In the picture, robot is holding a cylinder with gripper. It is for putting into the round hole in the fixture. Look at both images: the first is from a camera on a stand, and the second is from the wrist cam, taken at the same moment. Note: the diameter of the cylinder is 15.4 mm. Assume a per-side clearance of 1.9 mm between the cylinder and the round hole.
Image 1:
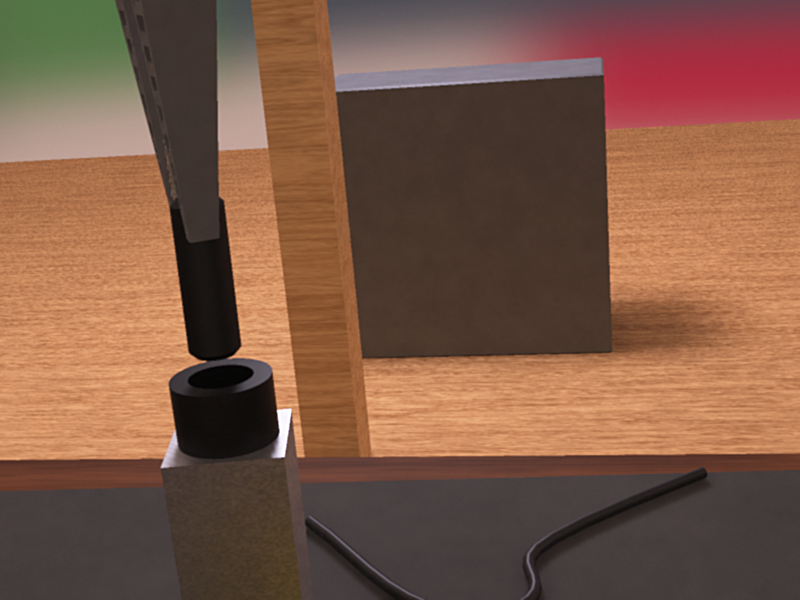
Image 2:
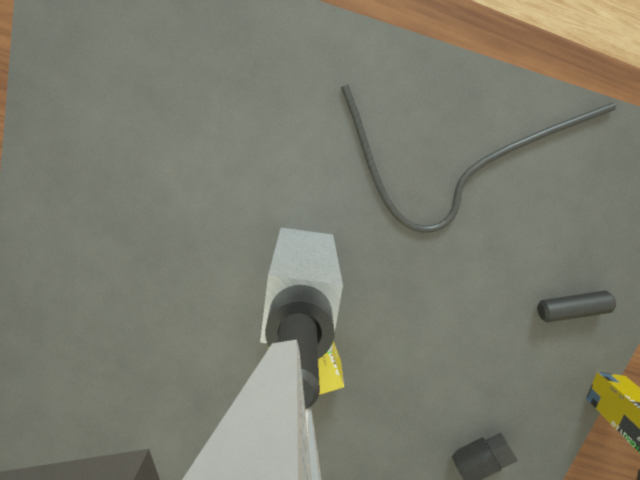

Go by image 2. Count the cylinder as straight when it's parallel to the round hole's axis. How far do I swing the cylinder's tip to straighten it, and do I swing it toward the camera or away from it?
2.3°, toward the camera
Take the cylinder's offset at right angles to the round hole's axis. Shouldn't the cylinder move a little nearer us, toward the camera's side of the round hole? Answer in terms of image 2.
No
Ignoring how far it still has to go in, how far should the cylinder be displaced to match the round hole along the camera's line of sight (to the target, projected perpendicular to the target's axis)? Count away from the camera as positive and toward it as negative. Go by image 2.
+4.8 mm
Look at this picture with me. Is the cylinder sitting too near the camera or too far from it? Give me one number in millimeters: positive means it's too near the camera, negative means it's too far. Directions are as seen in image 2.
+4.8 mm
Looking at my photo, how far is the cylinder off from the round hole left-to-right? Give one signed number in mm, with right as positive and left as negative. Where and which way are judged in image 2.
-0.9 mm
